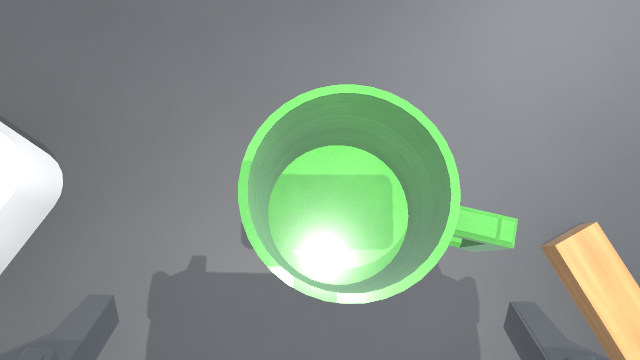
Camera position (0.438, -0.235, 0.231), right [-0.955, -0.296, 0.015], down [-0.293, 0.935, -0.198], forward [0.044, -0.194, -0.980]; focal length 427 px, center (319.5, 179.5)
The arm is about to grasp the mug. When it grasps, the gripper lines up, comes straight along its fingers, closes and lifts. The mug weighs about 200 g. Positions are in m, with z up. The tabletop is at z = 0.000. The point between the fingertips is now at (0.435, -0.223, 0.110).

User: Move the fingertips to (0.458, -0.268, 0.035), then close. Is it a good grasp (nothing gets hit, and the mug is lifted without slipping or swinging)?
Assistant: No.

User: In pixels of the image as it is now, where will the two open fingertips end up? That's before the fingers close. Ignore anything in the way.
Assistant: (180, 181) and (407, 186)
